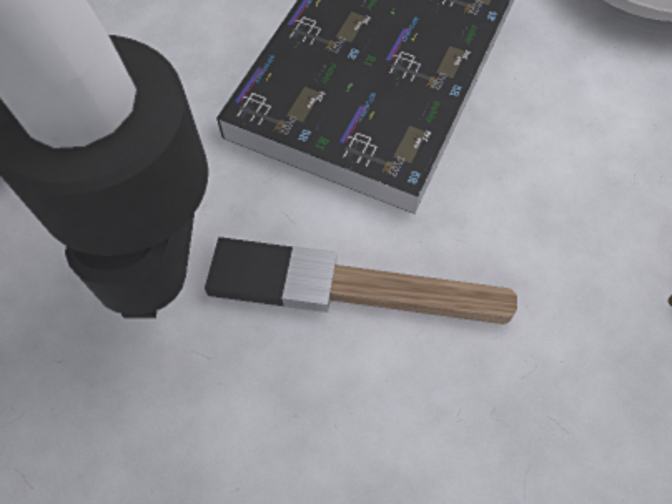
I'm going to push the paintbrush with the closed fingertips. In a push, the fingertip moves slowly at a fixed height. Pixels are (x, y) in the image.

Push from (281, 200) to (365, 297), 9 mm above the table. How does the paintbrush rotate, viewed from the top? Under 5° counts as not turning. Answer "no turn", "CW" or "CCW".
no turn
